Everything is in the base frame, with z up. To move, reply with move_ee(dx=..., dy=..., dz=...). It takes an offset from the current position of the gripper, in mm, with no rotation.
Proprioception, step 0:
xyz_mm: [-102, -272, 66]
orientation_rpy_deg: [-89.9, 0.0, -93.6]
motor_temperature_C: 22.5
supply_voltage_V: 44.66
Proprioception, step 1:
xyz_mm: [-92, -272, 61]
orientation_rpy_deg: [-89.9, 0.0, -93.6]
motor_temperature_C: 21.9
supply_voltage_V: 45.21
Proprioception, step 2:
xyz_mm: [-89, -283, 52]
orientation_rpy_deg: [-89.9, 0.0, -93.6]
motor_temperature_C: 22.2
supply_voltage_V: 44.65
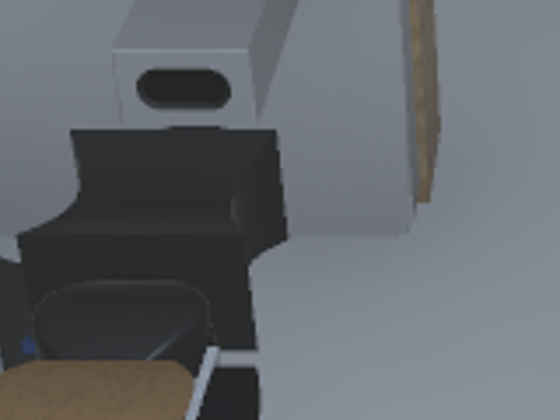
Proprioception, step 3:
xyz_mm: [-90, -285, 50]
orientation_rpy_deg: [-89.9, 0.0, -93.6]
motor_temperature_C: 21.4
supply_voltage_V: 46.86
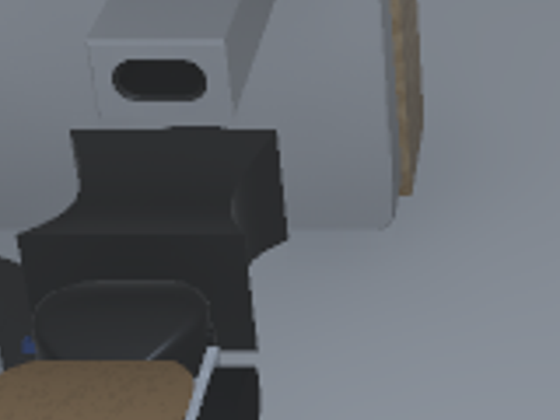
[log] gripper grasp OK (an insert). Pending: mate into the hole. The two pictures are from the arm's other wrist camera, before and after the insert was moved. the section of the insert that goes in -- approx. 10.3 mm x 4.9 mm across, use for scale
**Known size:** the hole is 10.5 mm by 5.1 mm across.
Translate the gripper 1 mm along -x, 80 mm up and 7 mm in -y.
move_ee(dx=-1, dy=-7, dz=80)

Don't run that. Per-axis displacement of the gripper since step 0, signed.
[12, -13, -16]
